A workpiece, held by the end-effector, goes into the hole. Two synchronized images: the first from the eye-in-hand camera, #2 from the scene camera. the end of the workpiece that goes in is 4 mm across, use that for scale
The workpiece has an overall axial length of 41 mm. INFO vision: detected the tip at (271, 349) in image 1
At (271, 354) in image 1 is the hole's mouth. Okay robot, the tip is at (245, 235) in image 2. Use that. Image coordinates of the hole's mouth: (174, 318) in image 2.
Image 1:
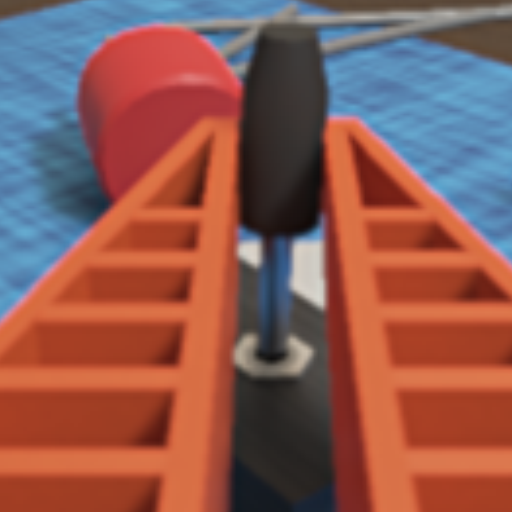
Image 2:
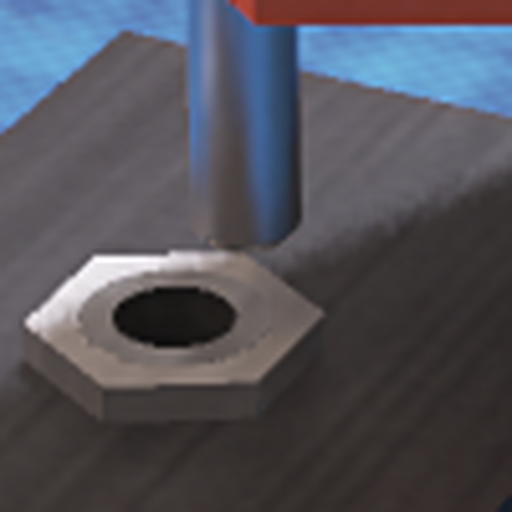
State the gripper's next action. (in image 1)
Tilt the workpiece's rear end 2° left, pivoting on its tip. Move the workpiece 2.7 mm to the far side. Then push it straight in.
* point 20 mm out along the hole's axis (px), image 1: (273, 212)
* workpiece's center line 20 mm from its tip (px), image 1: (279, 203)
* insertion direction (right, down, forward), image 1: [-0.01, 0.91, 0.42]
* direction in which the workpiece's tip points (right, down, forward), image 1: [-0.05, 0.91, 0.42]
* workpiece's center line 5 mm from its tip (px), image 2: (244, 105)
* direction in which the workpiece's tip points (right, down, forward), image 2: [0.00, 0.98, 0.20]
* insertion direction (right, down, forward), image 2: [-0.01, 0.97, 0.23]
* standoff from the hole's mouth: 2.6 mm
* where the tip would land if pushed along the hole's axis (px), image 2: (245, 302)
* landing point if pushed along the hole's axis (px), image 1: (271, 366)
